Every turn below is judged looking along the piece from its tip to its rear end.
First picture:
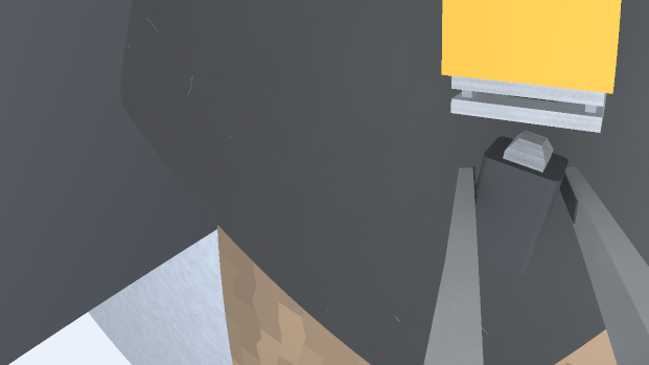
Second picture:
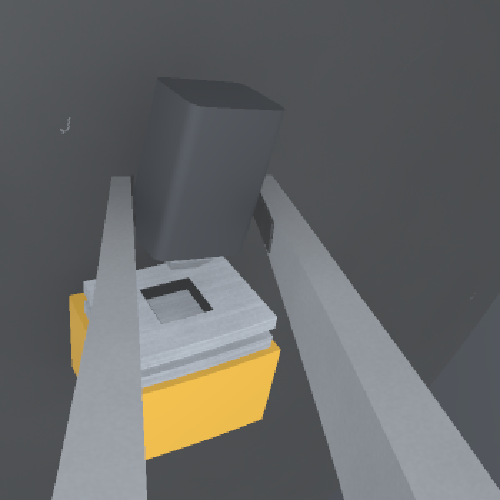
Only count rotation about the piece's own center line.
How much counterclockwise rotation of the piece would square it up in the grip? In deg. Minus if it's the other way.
22
